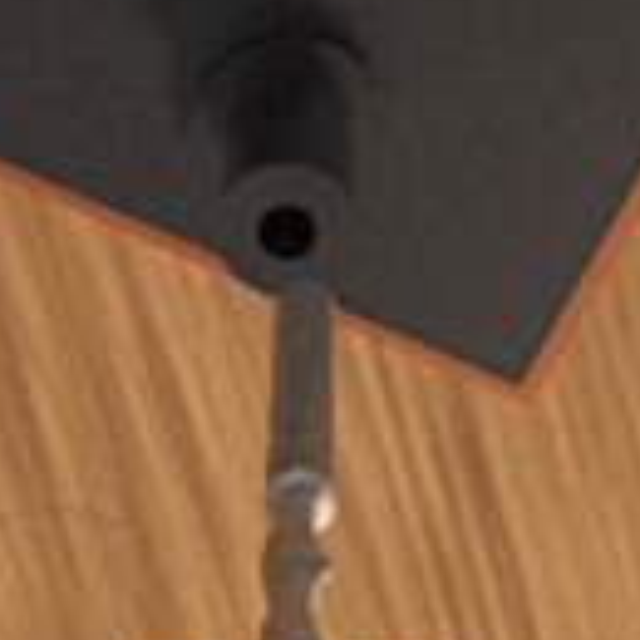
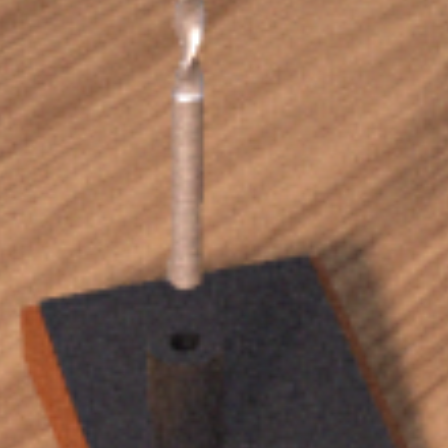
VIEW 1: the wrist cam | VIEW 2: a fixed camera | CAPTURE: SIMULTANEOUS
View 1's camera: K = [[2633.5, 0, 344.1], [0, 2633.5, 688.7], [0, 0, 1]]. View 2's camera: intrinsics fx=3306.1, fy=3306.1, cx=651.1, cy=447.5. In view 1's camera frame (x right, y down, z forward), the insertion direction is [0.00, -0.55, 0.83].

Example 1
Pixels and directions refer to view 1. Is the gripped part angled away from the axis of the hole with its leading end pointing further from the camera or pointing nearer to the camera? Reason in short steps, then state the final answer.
If it were straight, the gripped part would be seen about 25° from end-on
It's seen about 22° from end-on
Its tail end leans 25 - 22 = 3° nearer to the camera, so its leading end points further from the camera
Final answer: Further
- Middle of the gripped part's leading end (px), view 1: x=305, y=308
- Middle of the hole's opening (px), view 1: x=287, y=232
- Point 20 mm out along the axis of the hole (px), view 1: x=277, y=407
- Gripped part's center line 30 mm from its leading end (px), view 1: x=297, y=589
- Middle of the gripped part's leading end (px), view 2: x=185, y=281
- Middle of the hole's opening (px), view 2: x=184, y=341
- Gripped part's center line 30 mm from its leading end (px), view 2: x=188, y=20
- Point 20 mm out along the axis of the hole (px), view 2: x=177, y=180
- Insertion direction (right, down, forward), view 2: [-0.05, 0.76, 0.65]
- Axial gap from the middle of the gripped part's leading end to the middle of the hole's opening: 8.4 mm
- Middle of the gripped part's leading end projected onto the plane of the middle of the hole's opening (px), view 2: x=188, y=348
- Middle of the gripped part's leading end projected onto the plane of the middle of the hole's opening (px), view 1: x=307, y=239

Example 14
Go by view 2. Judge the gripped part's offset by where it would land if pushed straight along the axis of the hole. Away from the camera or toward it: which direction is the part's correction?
Away from the camera.

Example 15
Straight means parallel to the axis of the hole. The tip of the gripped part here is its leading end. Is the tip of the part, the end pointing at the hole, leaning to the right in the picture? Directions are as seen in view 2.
No

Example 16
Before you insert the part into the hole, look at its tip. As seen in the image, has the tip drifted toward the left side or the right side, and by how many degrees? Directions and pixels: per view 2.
The left side, 3 degrees
